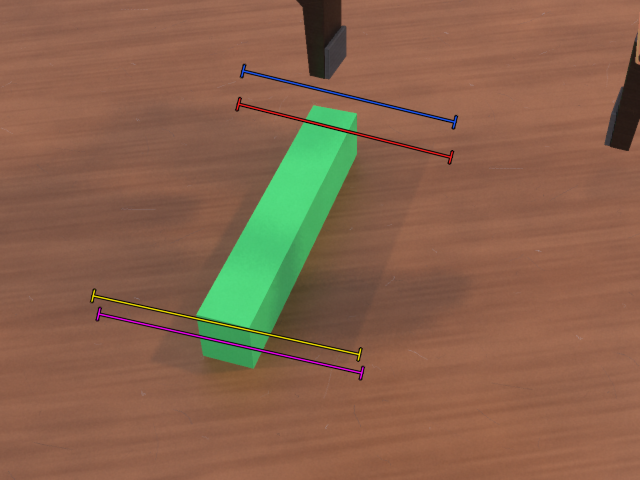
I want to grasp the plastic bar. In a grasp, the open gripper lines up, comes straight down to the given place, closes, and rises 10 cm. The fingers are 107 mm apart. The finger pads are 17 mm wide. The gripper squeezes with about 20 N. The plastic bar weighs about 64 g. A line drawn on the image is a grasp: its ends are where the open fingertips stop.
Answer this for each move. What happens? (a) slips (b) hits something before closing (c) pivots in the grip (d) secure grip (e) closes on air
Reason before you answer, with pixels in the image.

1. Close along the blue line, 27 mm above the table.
Open fingertips: (243, 70) and (454, 122)
Way in: clear.
Between the pads: nothing. They close 3 mm short of it.
Answer: e
